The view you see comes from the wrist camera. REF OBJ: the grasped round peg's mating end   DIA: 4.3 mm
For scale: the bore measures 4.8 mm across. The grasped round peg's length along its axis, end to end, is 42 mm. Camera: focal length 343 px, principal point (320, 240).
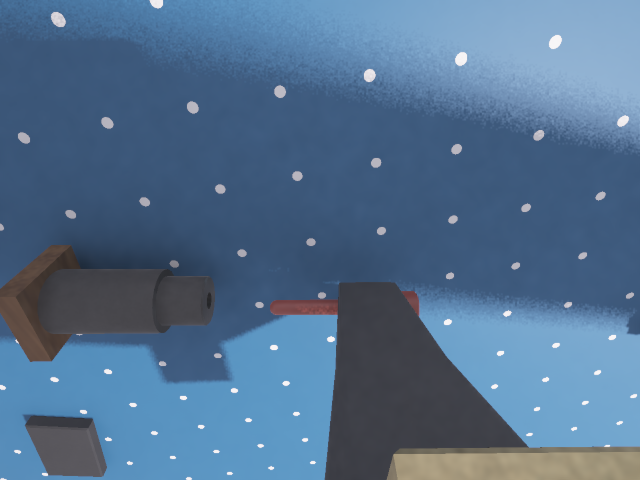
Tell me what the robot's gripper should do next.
Tilt the grasped round peg's tail end 3 degrees away from the camera, pivoting on its tip. Shift the grasped round peg 2.1 mm up in the image and 1.6 mm toward the camera. Then push it straight in.

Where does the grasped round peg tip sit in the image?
(269, 307)

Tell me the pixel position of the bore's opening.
(209, 300)

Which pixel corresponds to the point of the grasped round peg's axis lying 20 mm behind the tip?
(338, 307)

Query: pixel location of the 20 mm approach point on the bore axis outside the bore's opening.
(279, 300)

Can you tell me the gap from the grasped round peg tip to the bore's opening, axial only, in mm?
17.1

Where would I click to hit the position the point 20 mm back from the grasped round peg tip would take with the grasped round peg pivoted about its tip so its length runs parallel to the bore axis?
(338, 307)

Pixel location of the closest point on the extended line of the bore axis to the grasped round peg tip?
(269, 300)

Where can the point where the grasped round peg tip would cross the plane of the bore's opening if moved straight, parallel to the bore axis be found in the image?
(210, 307)
